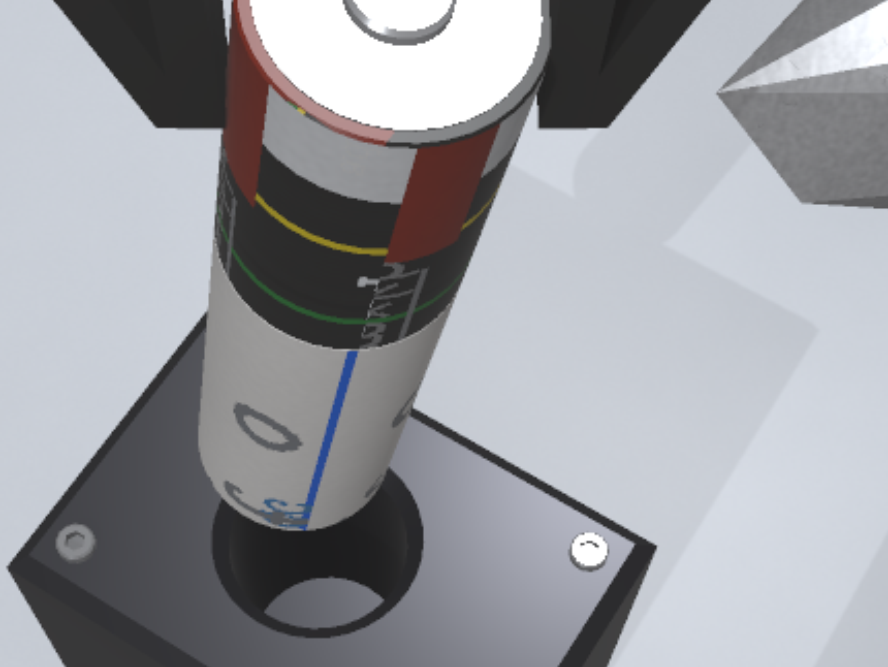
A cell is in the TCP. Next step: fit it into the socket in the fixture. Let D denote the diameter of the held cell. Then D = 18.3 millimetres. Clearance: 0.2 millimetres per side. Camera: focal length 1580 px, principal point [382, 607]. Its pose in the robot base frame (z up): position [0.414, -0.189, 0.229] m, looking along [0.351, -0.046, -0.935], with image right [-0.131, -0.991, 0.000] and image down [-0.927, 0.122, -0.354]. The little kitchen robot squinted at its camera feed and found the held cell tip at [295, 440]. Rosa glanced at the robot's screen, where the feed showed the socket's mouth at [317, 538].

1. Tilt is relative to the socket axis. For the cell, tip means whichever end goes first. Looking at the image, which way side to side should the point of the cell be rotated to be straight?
Right
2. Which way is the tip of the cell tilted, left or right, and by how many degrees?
Left, 8 degrees
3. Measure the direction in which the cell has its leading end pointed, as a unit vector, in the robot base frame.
[0.09, 0.13, -0.99]
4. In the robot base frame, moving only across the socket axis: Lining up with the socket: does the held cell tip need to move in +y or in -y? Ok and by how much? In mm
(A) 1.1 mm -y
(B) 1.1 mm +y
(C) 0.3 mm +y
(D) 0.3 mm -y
A
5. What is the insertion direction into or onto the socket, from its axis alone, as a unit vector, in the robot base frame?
[0.00, 0.00, -1.00]
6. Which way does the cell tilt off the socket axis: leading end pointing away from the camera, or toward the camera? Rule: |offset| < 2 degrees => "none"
away
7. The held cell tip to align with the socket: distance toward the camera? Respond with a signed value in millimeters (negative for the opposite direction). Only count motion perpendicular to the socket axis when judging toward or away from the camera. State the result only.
+3.3
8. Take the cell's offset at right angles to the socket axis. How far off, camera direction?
3.3 mm too far from the camera.
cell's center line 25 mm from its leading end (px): [322, 322]
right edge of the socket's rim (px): [406, 528]
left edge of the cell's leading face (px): [198, 445]
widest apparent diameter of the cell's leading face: 193 px
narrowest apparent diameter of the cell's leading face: 177 px
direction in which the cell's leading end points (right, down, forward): [-0.14, 0.28, 0.95]
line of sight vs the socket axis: 23 degrees
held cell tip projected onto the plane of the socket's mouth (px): [302, 510]
